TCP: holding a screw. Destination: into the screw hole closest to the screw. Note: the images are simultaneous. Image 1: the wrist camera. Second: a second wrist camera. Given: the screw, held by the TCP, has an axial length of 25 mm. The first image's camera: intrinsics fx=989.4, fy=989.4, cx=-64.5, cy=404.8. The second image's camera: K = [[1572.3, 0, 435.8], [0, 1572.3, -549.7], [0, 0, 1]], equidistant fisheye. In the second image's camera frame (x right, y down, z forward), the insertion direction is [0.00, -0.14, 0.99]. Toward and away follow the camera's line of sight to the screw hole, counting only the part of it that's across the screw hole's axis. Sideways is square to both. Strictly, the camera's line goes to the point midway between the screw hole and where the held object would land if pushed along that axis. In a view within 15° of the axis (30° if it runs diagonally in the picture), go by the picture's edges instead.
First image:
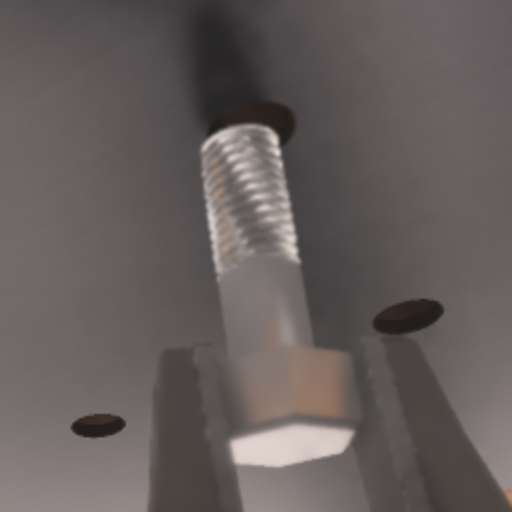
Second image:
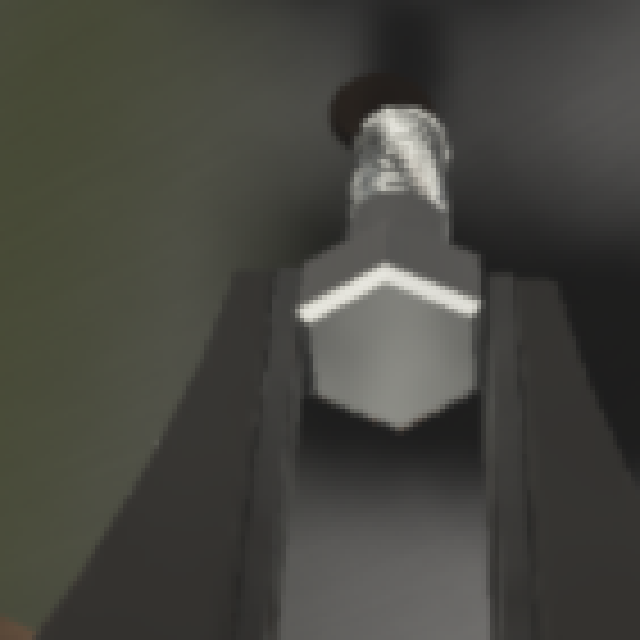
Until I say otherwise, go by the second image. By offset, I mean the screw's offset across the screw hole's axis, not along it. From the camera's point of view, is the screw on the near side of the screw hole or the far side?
The far side.

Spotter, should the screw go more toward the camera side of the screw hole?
Yes

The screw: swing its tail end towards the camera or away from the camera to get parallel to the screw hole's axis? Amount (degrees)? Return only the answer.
6° away

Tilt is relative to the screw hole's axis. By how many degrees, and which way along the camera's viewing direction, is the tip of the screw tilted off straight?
6° away from the camera

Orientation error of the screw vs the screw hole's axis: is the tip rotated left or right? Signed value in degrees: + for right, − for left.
0
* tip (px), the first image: [238, 145]
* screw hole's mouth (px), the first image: [250, 133]
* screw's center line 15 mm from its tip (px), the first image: [265, 317]
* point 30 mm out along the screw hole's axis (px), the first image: [321, 477]
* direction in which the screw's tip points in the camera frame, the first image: [-0.03, -0.93, 0.36]
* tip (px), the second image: [402, 144]
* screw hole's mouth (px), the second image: [381, 116]
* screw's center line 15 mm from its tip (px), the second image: [396, 259]
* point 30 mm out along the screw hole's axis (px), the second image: [363, 421]
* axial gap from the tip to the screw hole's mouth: 2 mm
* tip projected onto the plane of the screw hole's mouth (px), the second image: [402, 128]
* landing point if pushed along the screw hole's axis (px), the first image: [234, 126]
